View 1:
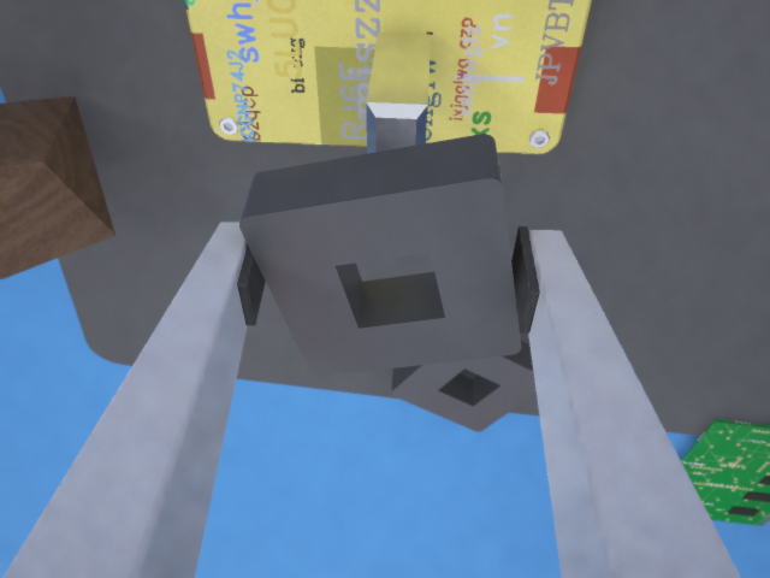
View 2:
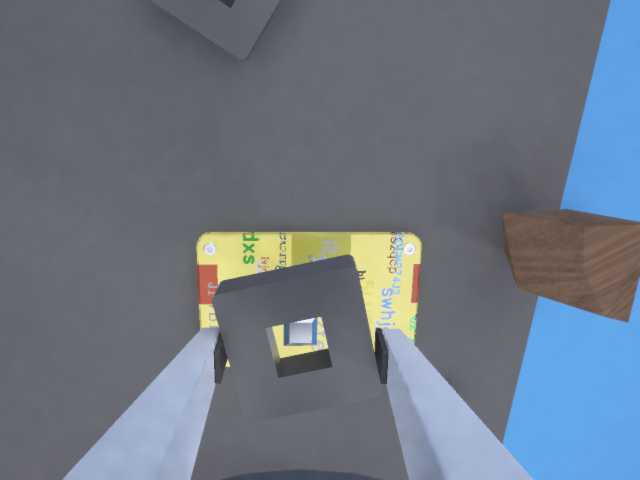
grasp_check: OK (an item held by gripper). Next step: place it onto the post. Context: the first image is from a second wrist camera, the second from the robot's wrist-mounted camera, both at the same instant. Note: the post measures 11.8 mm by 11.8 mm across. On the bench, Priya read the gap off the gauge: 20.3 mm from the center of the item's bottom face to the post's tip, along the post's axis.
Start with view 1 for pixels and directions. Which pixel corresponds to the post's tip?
[395, 136]
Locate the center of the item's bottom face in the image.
[393, 245]
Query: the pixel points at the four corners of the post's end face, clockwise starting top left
[375, 117], [416, 119], [415, 154], [375, 152]
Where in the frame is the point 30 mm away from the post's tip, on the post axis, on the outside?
[385, 236]
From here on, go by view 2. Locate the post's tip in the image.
[300, 332]
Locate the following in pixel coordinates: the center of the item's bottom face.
[299, 329]
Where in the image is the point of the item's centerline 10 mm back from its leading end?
[299, 344]
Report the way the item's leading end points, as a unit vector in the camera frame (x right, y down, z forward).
[-0.03, -0.26, 0.96]
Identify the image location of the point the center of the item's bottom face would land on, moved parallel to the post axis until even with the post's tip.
[298, 304]
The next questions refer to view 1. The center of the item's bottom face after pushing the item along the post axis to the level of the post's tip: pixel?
[399, 180]
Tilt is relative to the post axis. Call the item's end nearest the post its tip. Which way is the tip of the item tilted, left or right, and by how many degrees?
Left, 2 degrees
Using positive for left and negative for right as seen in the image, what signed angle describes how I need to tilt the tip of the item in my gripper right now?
-2°
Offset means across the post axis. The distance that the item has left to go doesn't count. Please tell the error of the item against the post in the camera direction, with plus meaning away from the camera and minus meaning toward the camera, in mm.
+10.4 mm
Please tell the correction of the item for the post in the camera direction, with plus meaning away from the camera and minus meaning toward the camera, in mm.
-10.4 mm
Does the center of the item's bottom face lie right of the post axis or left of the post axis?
Right
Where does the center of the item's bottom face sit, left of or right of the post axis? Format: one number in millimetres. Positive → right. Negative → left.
1.6
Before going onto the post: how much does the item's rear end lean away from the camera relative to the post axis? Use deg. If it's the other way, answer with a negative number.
0
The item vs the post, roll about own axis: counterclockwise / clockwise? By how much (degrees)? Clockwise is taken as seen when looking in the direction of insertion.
13 deg counterclockwise
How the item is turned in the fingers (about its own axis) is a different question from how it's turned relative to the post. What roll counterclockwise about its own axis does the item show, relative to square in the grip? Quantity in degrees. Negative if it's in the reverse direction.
13
